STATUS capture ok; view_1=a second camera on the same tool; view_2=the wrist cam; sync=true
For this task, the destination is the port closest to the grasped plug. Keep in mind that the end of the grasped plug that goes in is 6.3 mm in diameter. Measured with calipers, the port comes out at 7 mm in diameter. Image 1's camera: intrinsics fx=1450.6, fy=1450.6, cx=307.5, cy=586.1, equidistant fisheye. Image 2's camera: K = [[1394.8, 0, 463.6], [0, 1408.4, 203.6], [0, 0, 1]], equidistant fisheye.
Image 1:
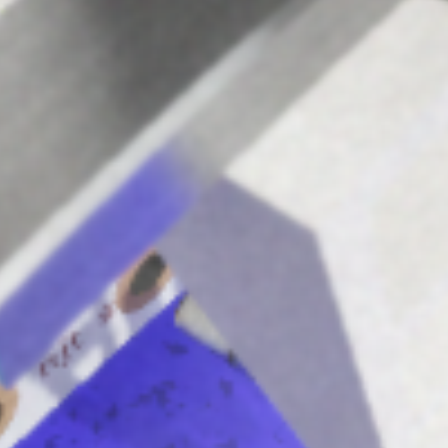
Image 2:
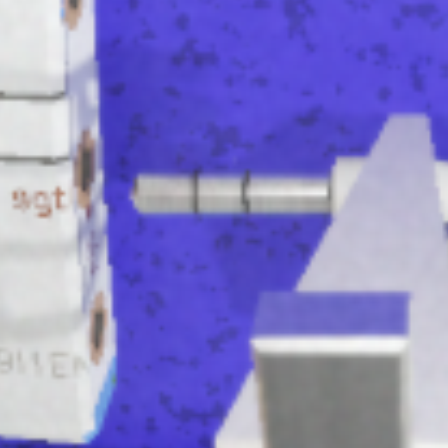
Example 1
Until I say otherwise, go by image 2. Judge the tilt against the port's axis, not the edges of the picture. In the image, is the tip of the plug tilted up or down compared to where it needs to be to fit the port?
down

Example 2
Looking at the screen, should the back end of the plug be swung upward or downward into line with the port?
downward

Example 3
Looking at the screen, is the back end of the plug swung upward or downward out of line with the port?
upward

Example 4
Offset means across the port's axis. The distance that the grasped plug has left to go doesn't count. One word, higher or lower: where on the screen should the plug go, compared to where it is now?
higher

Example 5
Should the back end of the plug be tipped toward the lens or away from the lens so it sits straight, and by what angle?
Away from the lens, 2°

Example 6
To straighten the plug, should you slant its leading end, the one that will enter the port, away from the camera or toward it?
toward

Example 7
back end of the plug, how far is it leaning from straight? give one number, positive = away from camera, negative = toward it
-2°

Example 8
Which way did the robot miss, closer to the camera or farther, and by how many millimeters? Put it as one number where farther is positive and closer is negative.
-2.1 mm

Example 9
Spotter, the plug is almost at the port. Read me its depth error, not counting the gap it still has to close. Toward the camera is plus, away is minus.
+2.1 mm
